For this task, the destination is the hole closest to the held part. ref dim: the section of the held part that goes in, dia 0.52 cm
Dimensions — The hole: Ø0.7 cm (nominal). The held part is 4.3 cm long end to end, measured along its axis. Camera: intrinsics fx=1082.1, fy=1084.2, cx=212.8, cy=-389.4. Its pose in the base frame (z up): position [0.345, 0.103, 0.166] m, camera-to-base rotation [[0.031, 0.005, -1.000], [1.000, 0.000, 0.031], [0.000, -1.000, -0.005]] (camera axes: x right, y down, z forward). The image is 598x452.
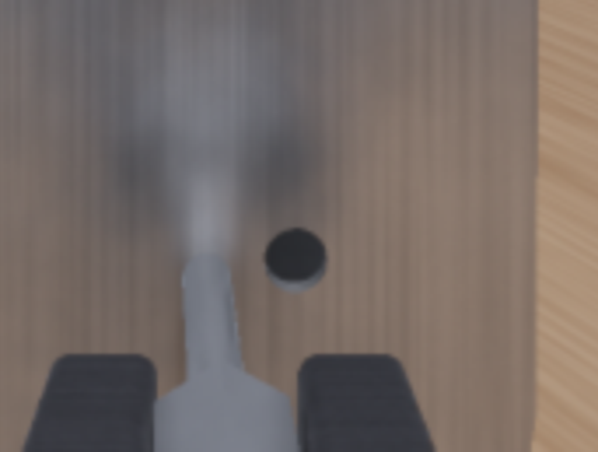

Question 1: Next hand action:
Move the held part 9.8 mm right. Then slide it straight in.
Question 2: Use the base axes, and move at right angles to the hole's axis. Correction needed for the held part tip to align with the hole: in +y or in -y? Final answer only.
+y
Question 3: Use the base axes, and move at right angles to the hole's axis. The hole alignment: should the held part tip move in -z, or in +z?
+z
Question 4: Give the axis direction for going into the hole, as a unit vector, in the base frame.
[-1.00, 0.00, 0.00]
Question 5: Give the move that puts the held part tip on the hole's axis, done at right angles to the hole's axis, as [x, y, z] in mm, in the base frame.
[0.0, 9.7, 1.2]
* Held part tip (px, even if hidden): (206, 274)
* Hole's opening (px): (295, 260)
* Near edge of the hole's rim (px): (292, 228)
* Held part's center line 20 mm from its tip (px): (218, 407)
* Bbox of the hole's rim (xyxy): [264, 228, 327, 292]
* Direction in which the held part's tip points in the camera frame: [-0.06, 0.02, 1.00]
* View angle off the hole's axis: 32°
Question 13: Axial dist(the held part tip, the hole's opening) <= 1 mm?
Yes
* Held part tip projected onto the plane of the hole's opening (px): (206, 273)
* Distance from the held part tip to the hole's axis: 9.8 mm
